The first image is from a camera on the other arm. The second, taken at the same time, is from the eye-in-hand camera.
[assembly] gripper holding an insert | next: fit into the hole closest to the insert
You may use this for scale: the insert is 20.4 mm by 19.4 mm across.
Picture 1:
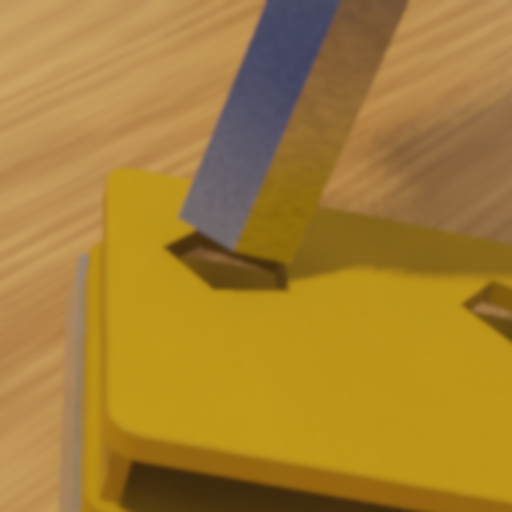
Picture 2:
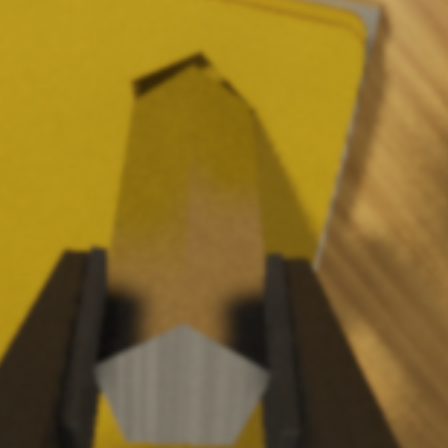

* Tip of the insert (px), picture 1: (235, 236)
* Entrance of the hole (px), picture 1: (231, 260)
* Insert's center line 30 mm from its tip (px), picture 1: (310, 61)
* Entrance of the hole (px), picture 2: (188, 114)
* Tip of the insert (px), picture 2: (191, 120)
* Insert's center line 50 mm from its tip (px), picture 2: (184, 301)
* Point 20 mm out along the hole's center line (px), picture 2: (163, 149)
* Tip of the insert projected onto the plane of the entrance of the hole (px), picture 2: (195, 114)
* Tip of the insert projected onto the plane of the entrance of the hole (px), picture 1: (228, 256)

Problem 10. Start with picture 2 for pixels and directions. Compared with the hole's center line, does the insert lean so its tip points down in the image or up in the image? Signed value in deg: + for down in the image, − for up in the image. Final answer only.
-11

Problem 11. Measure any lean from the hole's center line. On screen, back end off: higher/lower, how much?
Lower, 11°

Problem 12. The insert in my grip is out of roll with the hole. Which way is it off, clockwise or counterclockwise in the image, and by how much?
Counterclockwise, by 8°.

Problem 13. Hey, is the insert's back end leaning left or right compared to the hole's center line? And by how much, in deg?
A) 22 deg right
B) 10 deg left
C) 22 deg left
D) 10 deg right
D

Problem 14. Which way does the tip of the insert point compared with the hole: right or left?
Left
